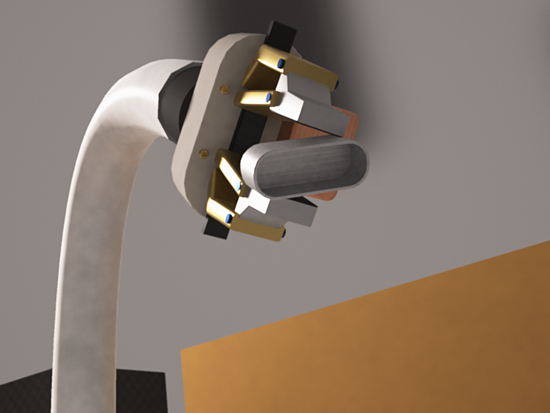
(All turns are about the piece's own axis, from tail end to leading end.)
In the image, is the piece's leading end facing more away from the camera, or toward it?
Toward

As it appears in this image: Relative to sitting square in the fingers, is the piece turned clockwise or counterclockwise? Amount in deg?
Counterclockwise, 24°
